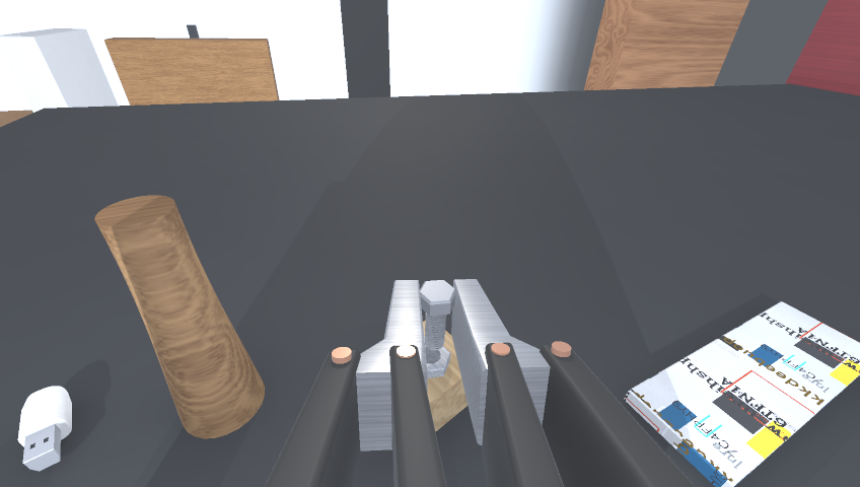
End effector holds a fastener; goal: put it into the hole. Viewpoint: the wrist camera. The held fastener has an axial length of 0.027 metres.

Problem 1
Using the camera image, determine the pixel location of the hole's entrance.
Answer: [430, 354]
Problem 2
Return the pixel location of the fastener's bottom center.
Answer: [434, 343]
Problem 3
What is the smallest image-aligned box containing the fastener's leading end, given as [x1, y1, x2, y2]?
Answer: [424, 335, 444, 350]
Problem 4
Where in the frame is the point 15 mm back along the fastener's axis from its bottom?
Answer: [435, 315]
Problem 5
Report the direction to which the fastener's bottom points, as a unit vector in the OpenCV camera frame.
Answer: [-0.03, 0.83, 0.56]
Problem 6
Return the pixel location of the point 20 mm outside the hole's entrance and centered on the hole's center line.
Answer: [431, 318]
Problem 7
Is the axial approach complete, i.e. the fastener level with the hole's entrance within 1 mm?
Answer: no
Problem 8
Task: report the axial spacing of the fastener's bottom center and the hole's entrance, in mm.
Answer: 5.3
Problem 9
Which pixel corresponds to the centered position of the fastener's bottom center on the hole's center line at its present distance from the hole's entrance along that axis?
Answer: [430, 345]
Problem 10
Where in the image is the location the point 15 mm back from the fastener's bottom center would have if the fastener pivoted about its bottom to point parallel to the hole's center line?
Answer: [435, 315]
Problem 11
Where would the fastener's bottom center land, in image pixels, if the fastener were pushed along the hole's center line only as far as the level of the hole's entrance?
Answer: [433, 352]
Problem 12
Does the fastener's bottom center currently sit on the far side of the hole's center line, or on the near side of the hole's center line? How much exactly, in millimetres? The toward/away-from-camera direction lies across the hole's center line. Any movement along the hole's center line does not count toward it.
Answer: 1.5 mm to the far side
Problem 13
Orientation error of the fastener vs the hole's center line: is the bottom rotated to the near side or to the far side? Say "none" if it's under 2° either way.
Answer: none
